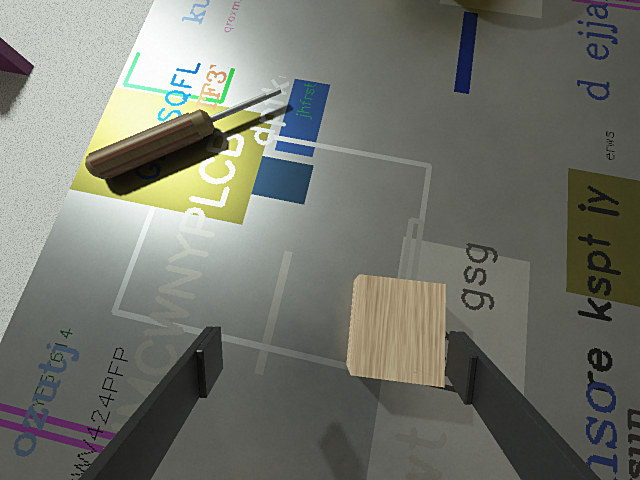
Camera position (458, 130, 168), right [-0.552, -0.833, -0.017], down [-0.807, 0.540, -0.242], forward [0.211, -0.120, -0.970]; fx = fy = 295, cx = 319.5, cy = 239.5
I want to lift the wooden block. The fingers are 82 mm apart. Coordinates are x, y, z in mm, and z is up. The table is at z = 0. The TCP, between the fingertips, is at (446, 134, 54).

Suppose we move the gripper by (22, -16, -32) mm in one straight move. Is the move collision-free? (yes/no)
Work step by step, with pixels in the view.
Path of the gripper's tip: (333, 349) to (333, 282)
Height above the table: 54 mm to 22 mm
After 31 mm, a finger hits the wooden block at (426, 315).
Answer: no

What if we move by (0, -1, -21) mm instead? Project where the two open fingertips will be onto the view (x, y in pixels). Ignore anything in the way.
(240, 340) and (428, 344)

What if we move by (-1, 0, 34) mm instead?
(181, 364) and (505, 372)

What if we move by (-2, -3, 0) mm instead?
(232, 347) and (457, 351)
